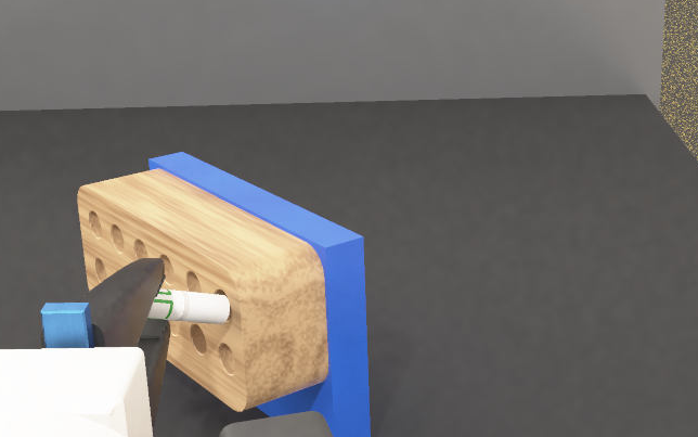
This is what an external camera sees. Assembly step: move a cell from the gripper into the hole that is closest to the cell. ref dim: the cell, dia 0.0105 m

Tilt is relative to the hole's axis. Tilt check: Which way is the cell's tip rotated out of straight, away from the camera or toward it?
The tip is rotated 9° away from the camera.

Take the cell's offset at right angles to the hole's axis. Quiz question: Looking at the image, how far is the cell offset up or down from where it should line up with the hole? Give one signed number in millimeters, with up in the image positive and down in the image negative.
-1.6 mm

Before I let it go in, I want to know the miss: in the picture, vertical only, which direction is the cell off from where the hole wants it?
Down

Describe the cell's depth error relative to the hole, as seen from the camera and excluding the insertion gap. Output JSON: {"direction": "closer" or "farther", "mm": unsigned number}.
{"direction": "closer", "mm": 2.8}

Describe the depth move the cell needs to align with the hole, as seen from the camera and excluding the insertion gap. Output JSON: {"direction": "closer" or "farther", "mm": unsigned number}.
{"direction": "farther", "mm": 2.8}

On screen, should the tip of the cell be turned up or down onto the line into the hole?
up
